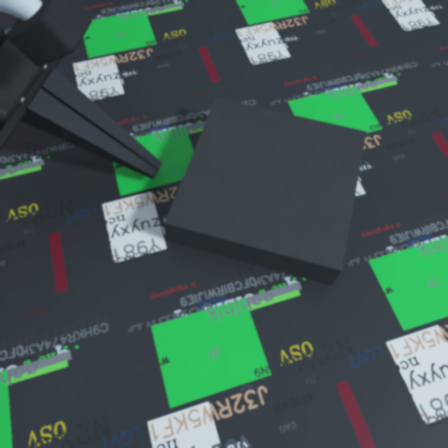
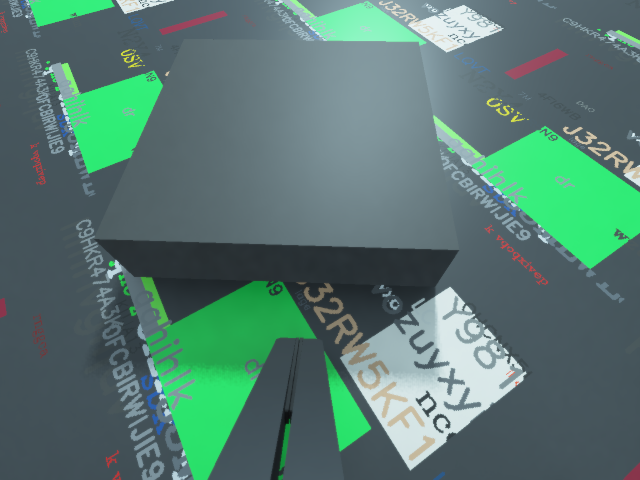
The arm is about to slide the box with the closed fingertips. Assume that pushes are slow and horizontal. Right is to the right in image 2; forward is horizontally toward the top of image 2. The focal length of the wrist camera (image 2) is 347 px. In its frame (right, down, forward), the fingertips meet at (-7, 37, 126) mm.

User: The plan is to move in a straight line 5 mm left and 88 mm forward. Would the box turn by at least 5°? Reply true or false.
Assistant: false

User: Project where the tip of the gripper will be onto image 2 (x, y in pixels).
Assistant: (296, 163)

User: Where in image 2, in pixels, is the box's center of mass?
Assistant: (292, 145)
